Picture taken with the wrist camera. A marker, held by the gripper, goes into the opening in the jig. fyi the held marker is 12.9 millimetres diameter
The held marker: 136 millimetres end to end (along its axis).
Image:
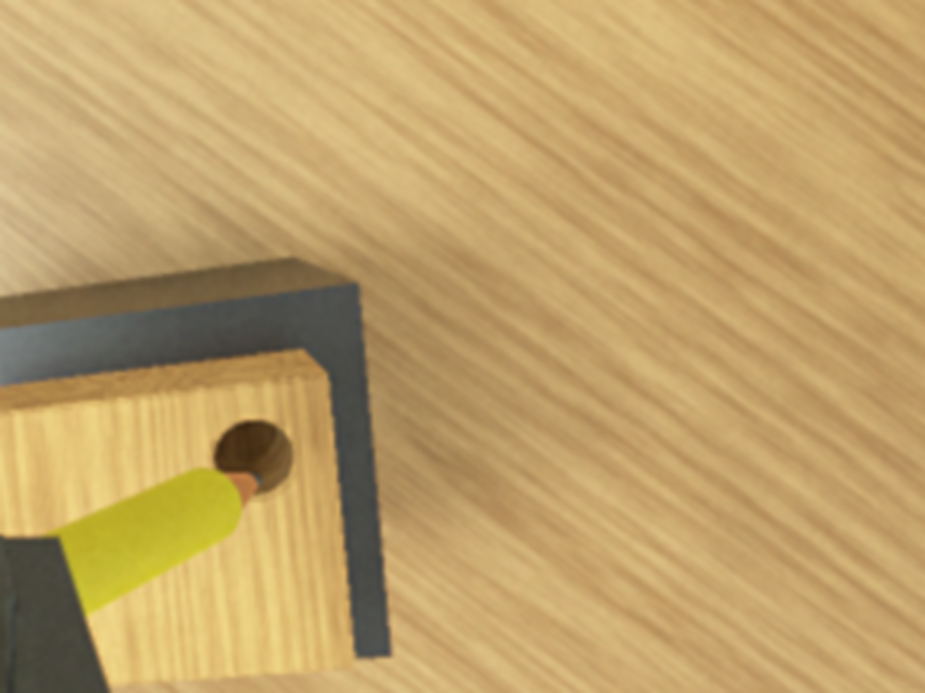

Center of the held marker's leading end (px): (259, 478)
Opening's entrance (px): (254, 458)
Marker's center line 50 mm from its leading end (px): (129, 543)
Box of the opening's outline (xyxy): [213, 420, 294, 496]
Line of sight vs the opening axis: 12°

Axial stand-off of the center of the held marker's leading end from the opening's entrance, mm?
Hard to tell when looking along the axis: about 10 to 37 mm. A side view would help.
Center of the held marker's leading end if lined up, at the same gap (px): (265, 484)
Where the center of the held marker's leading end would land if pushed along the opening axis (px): (248, 453)
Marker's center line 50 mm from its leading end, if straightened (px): (290, 553)

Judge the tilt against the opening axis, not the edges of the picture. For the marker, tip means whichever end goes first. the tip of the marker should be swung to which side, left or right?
left

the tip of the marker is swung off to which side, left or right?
right

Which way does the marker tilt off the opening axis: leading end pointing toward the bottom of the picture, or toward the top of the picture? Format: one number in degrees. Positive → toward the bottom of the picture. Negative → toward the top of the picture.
-1

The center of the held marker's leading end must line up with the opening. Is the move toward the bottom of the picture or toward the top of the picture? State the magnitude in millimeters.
Down, 1.0 mm
